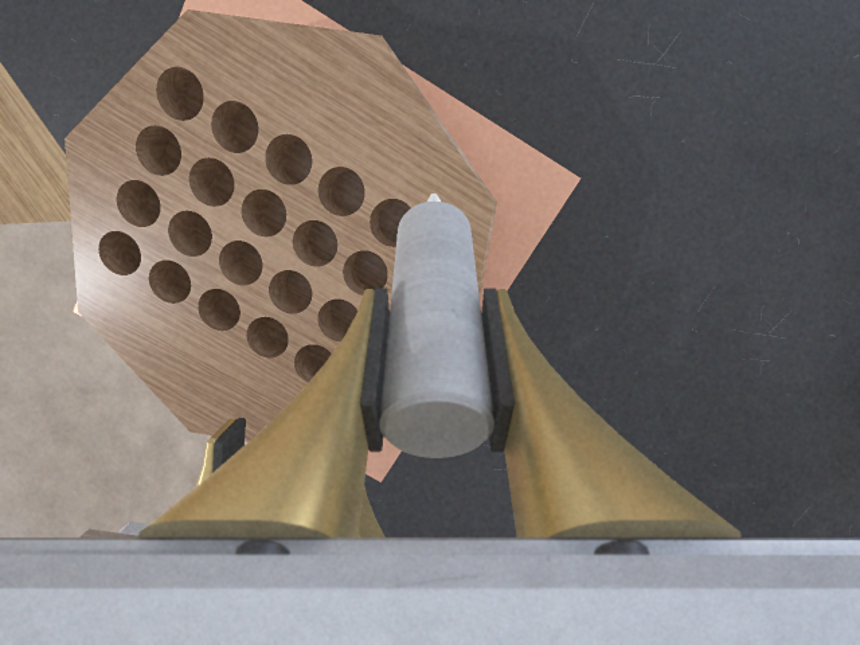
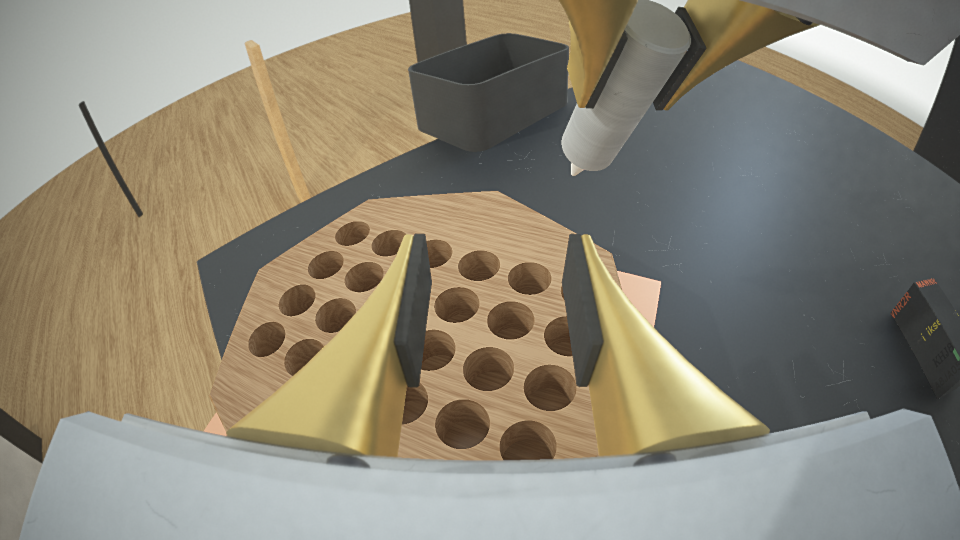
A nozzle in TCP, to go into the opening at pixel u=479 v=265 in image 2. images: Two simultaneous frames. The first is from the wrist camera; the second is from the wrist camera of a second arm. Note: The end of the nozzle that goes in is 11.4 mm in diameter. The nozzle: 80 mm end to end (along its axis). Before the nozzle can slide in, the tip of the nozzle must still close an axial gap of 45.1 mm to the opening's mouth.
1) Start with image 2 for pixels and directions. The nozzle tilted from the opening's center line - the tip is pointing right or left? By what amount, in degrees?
left, 9°

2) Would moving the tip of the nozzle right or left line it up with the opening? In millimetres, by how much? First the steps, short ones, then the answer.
Tip at (573, 173), opening at (479, 265)
Gap along the axis ≈ 45.1 mm
Pushed straight in, it lands at (566, 256)
Its miss has a component of 87.8 px right
Scale that way ≈ 2.22 px/mm
Offset = 87.8 / 2.22 = 39.5 mm
Answer: left, 39.5 mm

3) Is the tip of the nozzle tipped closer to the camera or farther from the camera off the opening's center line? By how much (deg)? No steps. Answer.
farther, 28°

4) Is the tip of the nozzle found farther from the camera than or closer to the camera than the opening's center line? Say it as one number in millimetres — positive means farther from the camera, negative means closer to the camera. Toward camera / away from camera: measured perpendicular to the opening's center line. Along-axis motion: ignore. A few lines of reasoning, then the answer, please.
Image 2: tip at (573, 173), opening at (479, 265)
Image 1: tip at (433, 196), opening at (341, 191)
Let g be the gap along the axis, d the offset away from image 2's camera, and s the offset to the right in image 2
s ≈ 39.5 mm
In image 2 it looks 31.2 mm out along the axis: 0.7 g + 0.71 d - 0.11 s = 31.2
In image 1 it looks -1.0 mm across the axis (down is positive): -0.99 d + 0.11 s = -1.0
Solving: g = 45.3 mm, d = 5.4 mm
Answer: 5.4

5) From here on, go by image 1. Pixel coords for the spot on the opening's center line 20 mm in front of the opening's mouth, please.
(326, 190)

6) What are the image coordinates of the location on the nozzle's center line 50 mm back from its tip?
(435, 311)

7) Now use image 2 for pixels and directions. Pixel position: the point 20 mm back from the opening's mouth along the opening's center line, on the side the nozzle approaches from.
(475, 231)

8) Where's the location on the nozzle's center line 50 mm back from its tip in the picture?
(617, 94)

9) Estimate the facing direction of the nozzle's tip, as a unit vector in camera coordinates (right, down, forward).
[-0.09, 0.27, 0.96]

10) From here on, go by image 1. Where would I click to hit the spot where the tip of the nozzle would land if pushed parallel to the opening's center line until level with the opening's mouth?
(441, 198)

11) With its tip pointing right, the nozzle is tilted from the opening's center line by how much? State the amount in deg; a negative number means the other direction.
-4

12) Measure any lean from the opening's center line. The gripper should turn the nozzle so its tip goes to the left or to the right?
So the tip goes to the right.

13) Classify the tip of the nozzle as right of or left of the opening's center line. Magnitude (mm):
right, 39.8 mm

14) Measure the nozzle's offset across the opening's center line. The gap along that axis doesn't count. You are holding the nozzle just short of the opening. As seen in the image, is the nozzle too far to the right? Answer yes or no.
Yes
